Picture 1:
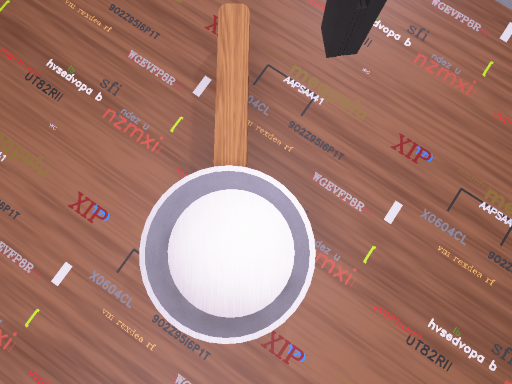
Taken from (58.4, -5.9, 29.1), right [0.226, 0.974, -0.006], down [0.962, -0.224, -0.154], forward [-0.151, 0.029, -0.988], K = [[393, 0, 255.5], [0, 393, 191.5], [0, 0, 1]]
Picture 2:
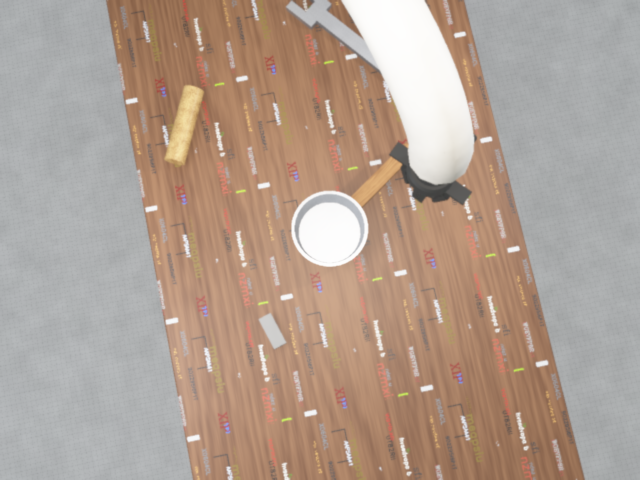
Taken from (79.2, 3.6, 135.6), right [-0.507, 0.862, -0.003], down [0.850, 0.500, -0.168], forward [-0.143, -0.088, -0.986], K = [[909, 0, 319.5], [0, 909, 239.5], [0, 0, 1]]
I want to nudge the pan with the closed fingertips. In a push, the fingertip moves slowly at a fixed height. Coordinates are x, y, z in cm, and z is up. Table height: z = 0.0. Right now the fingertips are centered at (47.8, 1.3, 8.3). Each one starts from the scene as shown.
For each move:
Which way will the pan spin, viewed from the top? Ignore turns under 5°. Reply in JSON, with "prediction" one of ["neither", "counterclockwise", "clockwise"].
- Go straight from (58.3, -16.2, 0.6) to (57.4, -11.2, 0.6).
{"prediction": "neither"}
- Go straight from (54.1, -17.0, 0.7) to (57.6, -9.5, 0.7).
{"prediction": "counterclockwise"}
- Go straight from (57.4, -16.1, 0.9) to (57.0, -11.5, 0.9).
{"prediction": "neither"}
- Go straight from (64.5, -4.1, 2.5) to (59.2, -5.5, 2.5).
{"prediction": "counterclockwise"}
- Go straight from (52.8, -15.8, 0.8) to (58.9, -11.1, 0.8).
{"prediction": "counterclockwise"}
